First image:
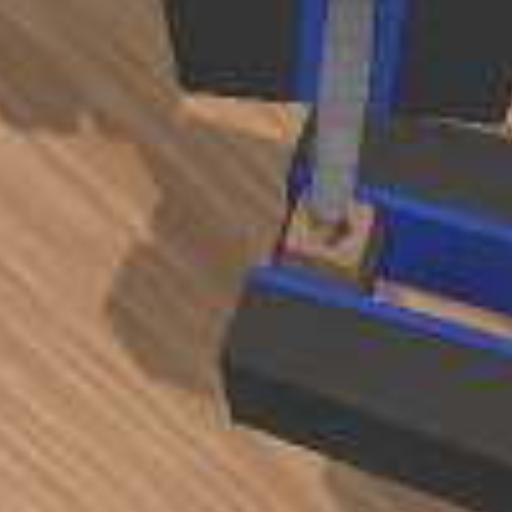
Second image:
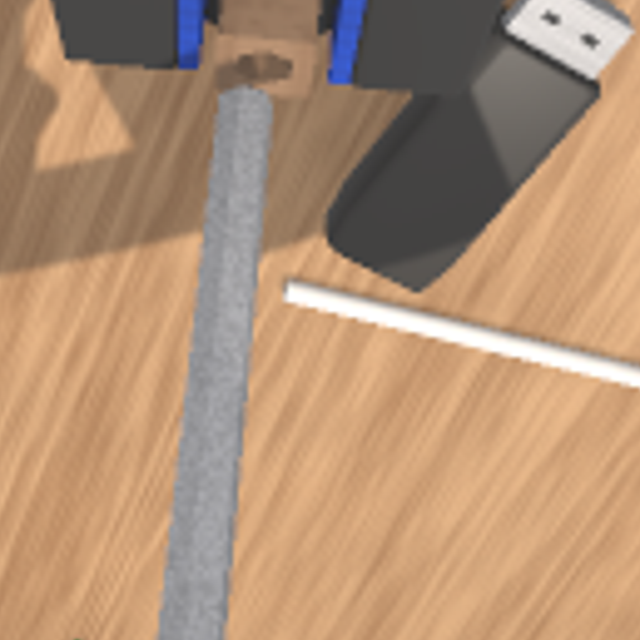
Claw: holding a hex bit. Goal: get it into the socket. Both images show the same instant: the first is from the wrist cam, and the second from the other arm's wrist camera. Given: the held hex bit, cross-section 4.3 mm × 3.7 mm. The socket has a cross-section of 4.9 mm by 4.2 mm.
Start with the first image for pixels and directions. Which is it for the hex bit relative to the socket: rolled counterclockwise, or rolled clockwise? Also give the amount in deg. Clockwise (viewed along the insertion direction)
Unclear from this view: probably between 9° counterclockwise and 39° counterclockwise. A closer look or another angle would help.
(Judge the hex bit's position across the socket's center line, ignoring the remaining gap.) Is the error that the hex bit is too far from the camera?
Yes
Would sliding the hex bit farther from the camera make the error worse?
Yes
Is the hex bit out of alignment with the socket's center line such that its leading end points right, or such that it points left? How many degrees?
0°
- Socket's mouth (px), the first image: (329, 226)
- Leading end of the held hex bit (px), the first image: (331, 206)
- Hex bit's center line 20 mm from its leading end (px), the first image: (340, 122)
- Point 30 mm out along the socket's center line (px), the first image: (342, 97)
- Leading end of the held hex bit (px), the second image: (246, 98)
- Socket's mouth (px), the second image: (264, 67)
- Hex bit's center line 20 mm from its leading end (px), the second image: (220, 358)
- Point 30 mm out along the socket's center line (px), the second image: (225, 470)
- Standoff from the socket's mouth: 2.6 mm
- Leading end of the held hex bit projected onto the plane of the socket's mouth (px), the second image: (249, 67)
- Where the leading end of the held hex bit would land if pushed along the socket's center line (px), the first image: (330, 216)
